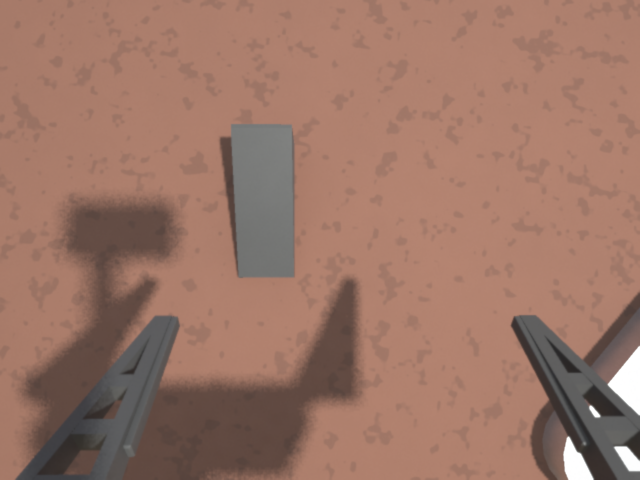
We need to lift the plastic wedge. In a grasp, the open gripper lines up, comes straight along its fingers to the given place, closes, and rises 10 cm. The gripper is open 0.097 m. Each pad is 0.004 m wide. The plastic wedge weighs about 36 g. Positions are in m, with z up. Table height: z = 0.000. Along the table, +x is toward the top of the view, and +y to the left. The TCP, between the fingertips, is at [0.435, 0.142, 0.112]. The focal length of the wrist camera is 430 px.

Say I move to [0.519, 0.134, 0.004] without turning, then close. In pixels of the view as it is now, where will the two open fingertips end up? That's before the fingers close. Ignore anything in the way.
[256, 149] and [429, 150]

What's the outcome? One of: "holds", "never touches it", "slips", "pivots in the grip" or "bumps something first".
bumps something first

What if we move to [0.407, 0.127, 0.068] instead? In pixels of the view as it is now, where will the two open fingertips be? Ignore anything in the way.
[248, 382] and [498, 381]

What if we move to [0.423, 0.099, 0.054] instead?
[321, 335] and [549, 335]

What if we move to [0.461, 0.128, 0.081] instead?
[244, 241] and [505, 242]

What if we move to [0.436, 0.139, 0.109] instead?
[190, 313] and [515, 313]

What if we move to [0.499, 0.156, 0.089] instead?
[163, 132] and [434, 134]

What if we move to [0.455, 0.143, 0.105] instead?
[184, 252] and [495, 252]

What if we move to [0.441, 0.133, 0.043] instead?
[245, 291] and [459, 291]
